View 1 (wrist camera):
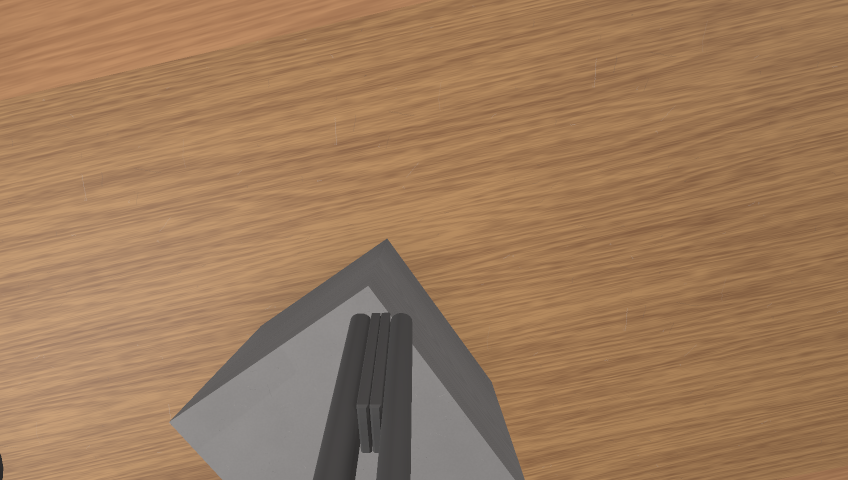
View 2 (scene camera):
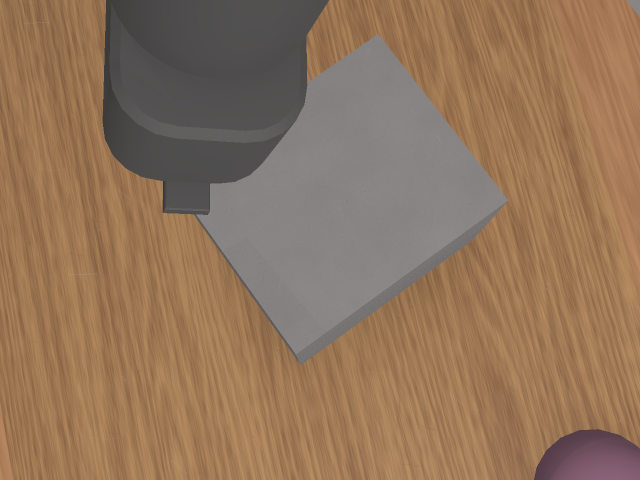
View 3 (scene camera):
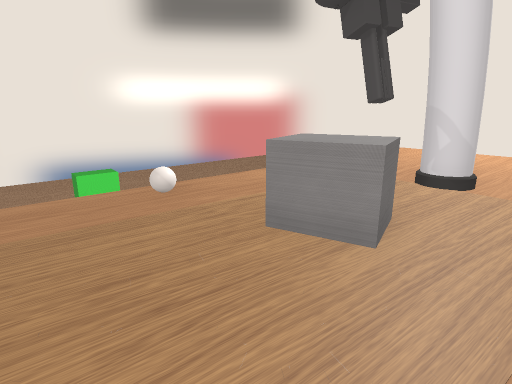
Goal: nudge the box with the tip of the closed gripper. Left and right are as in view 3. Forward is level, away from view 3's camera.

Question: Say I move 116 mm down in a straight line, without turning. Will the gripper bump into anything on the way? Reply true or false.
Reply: true
